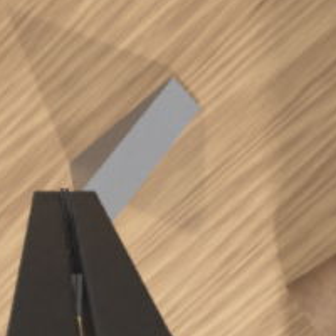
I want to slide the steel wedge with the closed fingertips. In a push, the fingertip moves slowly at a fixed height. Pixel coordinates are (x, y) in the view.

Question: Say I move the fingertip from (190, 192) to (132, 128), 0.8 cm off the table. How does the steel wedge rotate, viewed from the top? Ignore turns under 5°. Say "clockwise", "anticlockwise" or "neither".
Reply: anticlockwise
